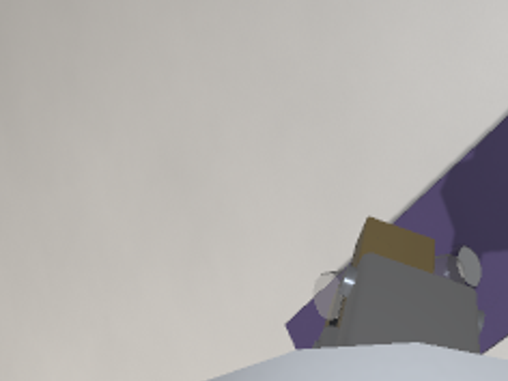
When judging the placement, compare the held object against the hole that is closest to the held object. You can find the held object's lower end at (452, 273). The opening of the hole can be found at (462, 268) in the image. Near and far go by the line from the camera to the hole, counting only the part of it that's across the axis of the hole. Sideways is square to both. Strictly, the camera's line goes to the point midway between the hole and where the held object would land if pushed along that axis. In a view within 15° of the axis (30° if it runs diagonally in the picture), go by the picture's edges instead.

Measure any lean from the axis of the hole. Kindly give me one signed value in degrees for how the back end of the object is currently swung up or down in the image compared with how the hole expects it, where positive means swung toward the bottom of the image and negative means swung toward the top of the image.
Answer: -5°
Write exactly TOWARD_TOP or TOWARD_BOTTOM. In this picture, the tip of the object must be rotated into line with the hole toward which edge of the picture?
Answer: TOWARD_TOP
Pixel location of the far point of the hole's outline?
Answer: (446, 273)
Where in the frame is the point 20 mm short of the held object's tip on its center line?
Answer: (387, 285)
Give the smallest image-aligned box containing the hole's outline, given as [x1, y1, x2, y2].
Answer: [445, 246, 479, 290]
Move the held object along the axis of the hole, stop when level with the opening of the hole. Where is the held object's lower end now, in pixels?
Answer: (461, 270)
